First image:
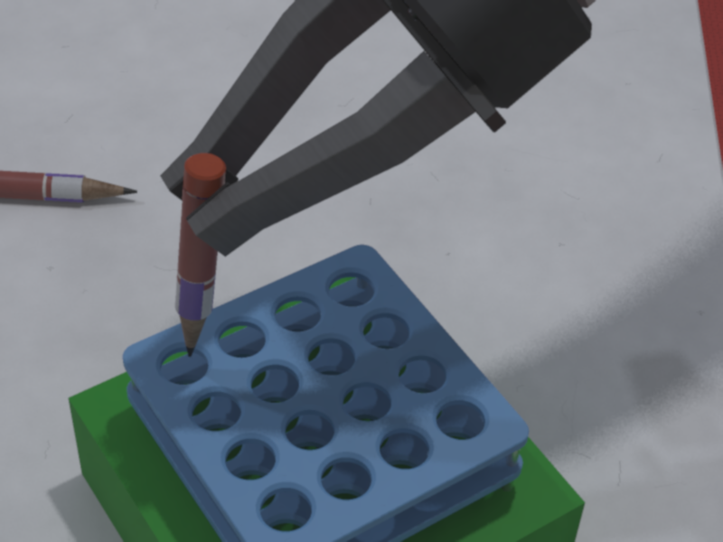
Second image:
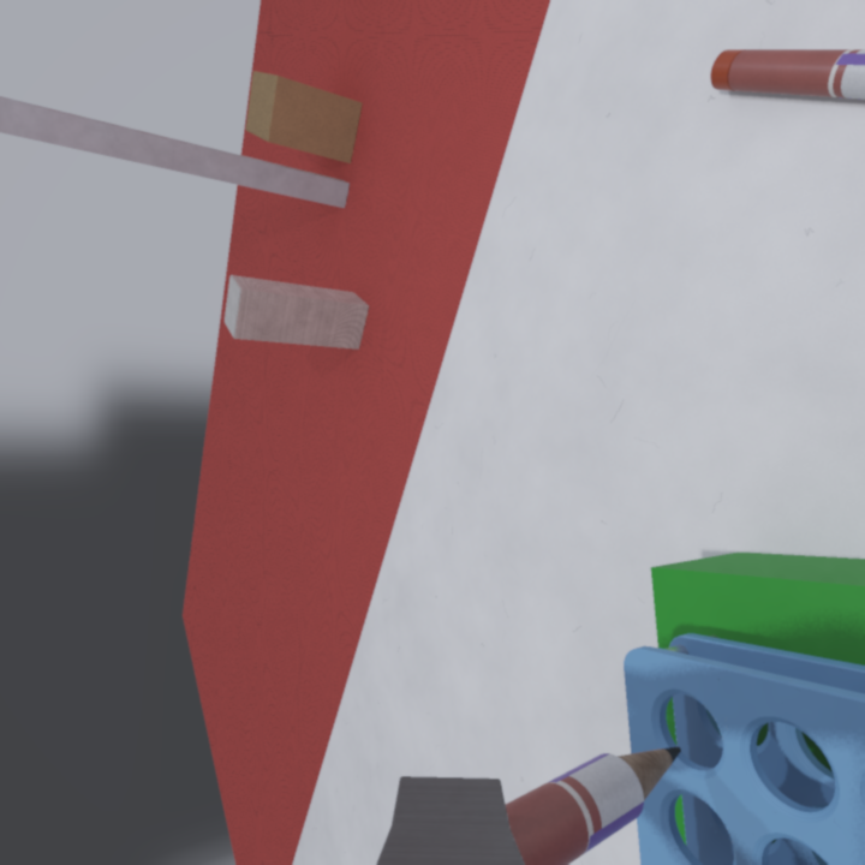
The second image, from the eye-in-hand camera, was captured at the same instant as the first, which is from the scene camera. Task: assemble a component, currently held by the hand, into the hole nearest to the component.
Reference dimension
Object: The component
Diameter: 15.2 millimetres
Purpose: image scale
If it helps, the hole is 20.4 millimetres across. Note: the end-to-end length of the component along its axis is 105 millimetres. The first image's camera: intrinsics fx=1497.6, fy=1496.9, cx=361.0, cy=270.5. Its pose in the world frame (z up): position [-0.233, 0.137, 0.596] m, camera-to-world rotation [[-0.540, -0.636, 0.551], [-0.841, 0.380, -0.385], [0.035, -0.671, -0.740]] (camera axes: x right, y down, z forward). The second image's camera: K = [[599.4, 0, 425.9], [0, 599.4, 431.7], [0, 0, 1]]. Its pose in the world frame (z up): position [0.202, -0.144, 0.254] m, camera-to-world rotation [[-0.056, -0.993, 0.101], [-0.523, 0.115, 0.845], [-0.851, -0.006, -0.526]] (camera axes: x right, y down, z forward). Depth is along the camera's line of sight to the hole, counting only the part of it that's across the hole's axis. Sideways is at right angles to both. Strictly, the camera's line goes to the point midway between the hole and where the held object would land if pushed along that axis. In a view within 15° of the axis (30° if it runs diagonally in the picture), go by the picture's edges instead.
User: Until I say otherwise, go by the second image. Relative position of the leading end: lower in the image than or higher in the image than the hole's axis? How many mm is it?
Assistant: Lower, 2.9 mm
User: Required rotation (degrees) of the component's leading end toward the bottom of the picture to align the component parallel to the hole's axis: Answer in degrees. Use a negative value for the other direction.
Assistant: 4
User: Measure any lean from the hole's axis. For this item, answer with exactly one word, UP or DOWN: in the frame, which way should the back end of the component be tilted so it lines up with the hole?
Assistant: UP
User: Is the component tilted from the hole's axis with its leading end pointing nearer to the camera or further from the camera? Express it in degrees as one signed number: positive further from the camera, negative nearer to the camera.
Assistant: 6
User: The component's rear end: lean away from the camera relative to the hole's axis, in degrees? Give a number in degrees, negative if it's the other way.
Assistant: -6
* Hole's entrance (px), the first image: (184, 363)
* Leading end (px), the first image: (189, 355)
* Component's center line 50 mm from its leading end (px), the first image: (196, 270)
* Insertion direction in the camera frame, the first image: [-0.04, 0.67, 0.74]
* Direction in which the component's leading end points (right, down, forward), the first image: [-0.13, 0.71, 0.69]
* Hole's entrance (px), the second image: (686, 733)
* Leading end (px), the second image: (678, 749)
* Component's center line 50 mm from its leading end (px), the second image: (562, 818)
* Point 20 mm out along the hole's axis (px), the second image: (639, 752)
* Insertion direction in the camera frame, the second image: [0.85, 0.01, 0.53]
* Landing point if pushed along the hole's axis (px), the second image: (692, 743)
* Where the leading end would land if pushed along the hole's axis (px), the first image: (190, 365)
